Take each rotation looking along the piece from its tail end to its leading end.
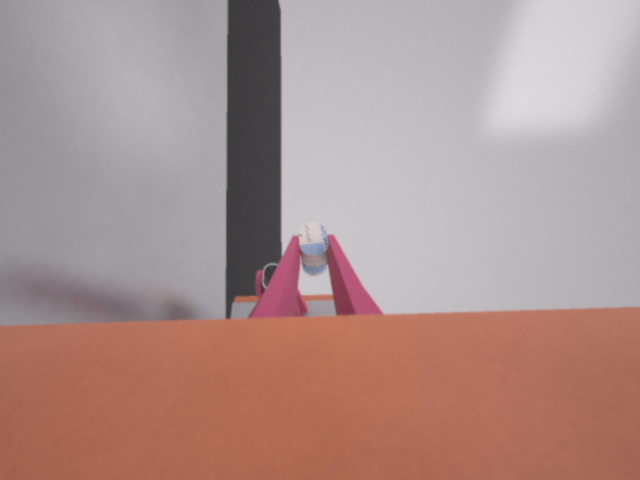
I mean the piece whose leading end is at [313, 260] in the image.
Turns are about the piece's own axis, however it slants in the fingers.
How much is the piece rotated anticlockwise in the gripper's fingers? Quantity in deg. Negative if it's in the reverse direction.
+6

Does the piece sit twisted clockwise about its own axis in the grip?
No
